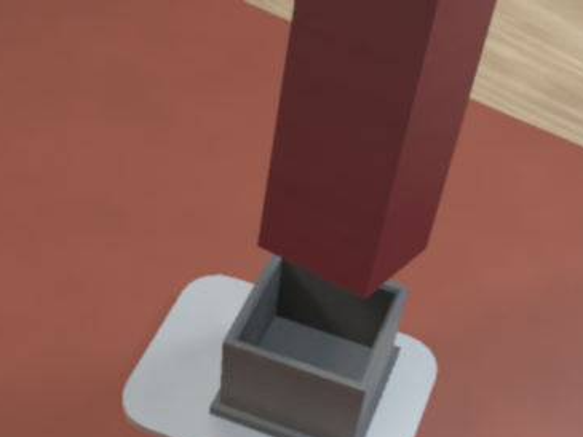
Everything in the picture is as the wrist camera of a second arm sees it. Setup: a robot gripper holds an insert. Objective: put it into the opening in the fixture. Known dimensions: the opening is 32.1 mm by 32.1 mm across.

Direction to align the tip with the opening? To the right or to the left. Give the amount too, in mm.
Left, 3.2 mm

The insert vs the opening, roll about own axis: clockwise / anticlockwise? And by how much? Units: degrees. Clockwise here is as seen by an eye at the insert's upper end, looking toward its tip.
Clockwise, 15°

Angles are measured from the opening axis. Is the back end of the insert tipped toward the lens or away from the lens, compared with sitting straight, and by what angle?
Away from the lens, 13°

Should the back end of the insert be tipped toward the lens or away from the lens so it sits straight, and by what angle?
Toward the lens, 13°

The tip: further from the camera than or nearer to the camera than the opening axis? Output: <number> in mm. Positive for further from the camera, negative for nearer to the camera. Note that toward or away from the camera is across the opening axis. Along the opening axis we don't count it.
7.1

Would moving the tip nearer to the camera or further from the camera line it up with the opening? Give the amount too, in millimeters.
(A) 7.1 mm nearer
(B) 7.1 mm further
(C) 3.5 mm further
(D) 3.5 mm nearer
A

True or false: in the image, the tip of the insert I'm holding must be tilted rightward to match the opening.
True

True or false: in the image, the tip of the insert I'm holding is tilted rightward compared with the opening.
False

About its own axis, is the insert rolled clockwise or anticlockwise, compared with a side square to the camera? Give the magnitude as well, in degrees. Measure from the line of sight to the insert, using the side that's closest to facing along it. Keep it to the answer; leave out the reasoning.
Clockwise, 25°

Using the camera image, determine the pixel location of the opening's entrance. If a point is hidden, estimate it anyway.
(318, 313)

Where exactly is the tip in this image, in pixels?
(343, 247)

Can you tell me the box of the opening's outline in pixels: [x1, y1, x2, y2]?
[236, 254, 396, 379]

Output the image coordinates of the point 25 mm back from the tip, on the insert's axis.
(363, 155)

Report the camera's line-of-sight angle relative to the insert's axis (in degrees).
59°

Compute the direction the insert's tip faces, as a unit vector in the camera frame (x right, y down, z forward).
[-0.10, 0.76, 0.64]

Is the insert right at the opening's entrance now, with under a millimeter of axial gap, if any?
No

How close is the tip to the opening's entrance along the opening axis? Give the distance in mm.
17.7 mm

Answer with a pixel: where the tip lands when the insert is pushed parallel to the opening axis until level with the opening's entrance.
(334, 295)

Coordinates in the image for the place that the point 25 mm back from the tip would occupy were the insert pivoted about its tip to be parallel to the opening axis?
(357, 168)

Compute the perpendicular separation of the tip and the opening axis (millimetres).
7.7 mm
